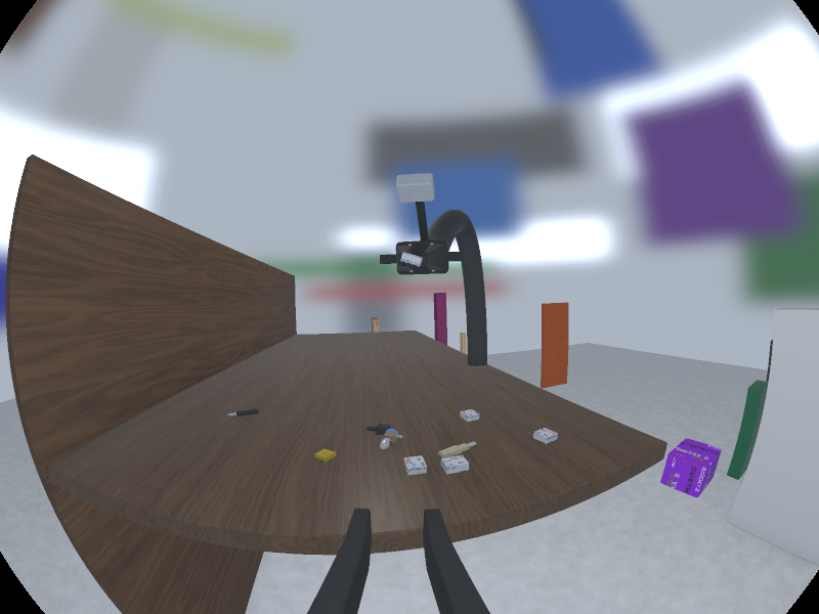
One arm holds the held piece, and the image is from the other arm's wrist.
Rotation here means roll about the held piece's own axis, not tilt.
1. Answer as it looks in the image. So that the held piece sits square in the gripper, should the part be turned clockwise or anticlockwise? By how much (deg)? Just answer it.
20° anticlockwise
